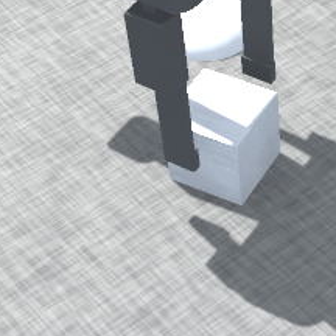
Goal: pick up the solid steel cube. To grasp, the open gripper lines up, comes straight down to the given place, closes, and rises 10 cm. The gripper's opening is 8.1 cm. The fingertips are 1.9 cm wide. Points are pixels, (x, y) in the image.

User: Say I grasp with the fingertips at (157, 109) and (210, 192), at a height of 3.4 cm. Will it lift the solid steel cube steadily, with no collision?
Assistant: No
